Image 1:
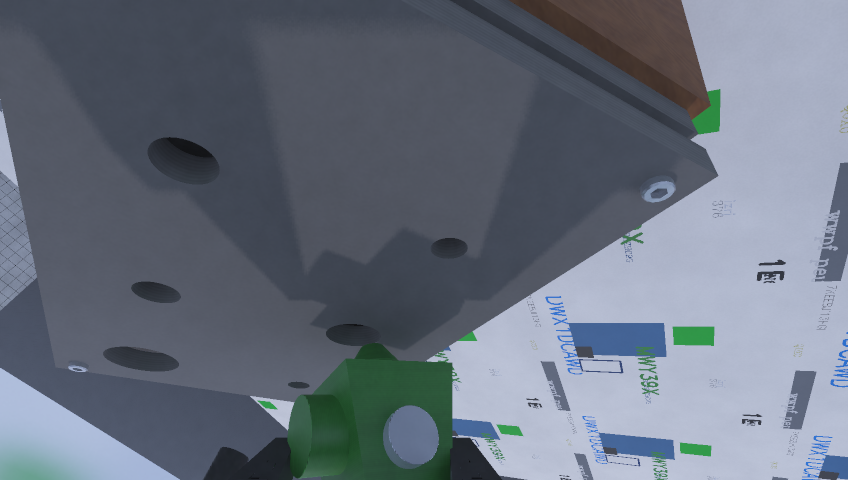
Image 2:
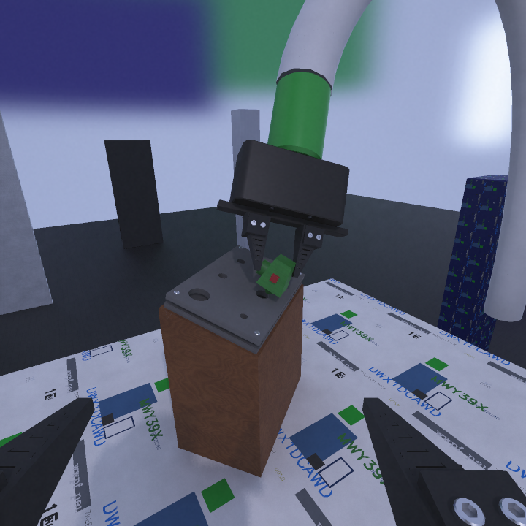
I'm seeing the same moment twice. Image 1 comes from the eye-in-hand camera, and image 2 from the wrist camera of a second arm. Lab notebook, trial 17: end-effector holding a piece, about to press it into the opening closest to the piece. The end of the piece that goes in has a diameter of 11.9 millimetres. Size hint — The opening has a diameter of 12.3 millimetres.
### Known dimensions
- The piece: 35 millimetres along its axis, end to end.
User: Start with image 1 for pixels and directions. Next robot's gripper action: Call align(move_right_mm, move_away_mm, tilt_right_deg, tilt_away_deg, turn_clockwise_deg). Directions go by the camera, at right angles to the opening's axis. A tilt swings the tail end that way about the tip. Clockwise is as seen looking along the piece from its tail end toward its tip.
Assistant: align(-4.3, 0.4, -10, 1, 0)
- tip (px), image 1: (371, 347)
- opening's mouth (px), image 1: (353, 335)
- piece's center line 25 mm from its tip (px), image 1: (386, 469)
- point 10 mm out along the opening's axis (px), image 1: (349, 379)
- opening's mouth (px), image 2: (262, 294)
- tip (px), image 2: (267, 292)
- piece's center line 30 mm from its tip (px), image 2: (283, 265)
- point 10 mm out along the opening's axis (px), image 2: (265, 285)
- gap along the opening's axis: 3 mm
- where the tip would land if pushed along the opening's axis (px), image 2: (267, 295)
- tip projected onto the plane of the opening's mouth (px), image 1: (372, 335)
